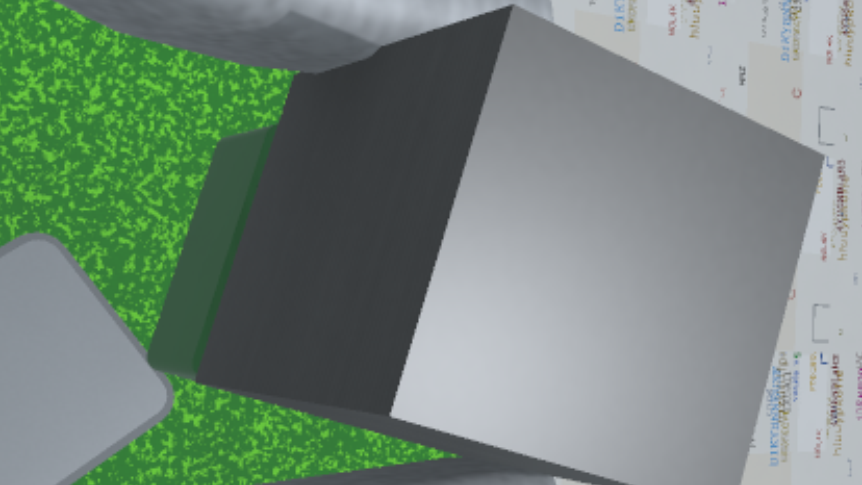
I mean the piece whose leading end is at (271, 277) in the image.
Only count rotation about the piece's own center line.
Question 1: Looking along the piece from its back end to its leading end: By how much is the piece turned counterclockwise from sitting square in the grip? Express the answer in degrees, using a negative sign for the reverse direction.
-19
